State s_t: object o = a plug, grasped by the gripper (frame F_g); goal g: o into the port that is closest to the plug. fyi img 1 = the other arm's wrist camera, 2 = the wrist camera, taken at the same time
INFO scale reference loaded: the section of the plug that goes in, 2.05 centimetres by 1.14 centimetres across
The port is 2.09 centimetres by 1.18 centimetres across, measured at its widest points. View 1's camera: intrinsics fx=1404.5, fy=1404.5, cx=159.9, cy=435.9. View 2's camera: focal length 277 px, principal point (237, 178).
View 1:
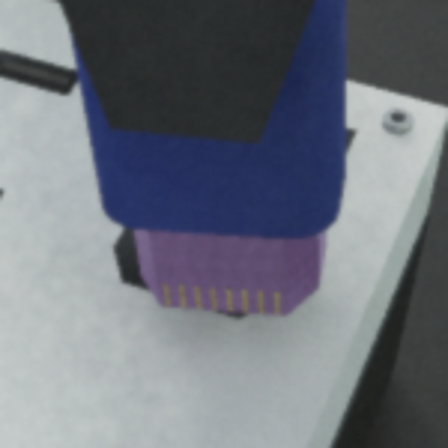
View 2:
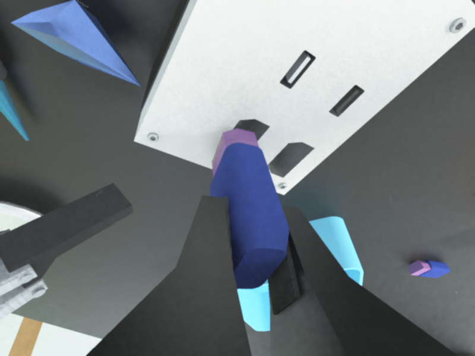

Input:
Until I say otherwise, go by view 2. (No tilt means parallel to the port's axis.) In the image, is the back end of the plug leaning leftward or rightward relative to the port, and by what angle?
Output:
Rightward, 3.9°
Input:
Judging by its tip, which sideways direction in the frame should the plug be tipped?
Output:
Right
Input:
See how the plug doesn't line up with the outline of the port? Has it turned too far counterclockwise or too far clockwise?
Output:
counterclockwise
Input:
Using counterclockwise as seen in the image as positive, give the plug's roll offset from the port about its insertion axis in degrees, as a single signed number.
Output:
11.2
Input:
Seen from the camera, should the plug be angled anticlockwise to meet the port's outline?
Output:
No
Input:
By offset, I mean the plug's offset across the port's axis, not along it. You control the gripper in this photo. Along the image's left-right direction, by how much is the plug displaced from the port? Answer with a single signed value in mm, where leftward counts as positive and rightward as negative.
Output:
+4.9 mm
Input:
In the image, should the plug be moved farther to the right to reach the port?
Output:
Yes
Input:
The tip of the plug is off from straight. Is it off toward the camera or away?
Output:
away
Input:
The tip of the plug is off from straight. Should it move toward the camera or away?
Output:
toward
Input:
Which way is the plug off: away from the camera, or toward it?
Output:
away
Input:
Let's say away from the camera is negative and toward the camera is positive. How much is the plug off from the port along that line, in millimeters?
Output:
-2.5 mm
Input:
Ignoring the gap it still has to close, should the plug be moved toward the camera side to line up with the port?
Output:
Yes
